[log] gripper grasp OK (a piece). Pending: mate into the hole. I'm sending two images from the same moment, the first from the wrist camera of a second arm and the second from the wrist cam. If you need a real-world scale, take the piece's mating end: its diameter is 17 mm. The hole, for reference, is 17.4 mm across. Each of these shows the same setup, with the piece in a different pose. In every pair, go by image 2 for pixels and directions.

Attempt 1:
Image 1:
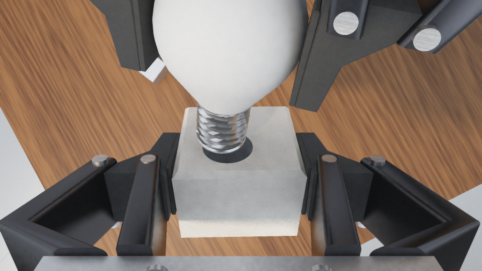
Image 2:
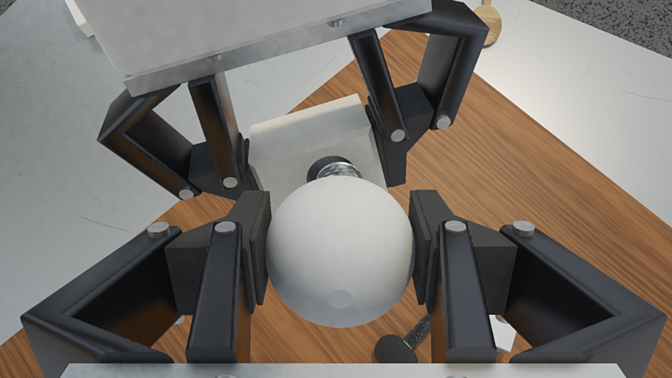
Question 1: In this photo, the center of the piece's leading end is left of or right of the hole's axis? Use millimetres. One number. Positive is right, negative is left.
+2.2

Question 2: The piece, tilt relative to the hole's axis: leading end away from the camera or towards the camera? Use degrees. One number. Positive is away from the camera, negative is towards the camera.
+7
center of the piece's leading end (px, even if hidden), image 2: (339, 183)
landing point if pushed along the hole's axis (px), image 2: (338, 177)
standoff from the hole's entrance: 3.9 mm

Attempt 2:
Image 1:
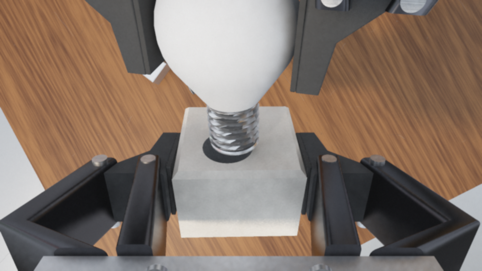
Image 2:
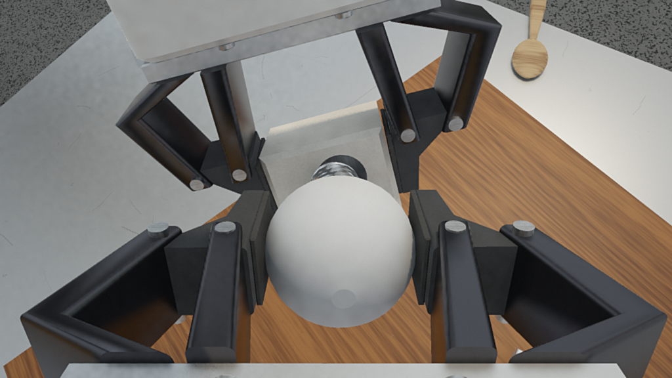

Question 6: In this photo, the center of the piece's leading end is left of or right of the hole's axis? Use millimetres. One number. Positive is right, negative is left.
-2.3

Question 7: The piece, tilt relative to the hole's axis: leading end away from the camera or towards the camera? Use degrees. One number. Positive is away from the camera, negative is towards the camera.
0

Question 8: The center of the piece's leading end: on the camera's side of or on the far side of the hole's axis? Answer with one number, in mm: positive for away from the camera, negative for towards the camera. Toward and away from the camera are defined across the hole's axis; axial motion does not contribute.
+0.9
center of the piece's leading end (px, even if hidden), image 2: (334, 183)
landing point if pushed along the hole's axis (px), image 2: (334, 180)
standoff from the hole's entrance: 2.2 mm
